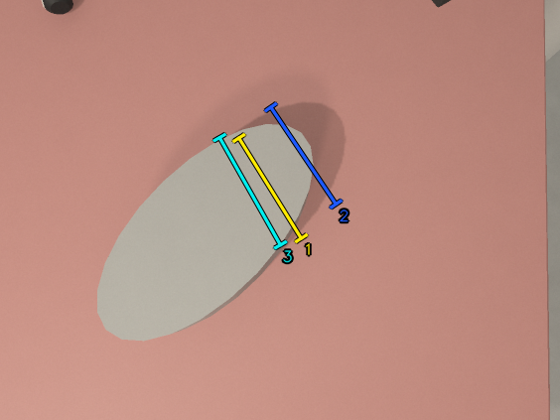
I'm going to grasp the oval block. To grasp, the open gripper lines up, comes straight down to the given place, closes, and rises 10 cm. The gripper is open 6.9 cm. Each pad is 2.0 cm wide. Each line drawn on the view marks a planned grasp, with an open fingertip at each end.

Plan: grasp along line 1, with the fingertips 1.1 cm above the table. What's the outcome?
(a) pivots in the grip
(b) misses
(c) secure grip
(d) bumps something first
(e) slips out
c
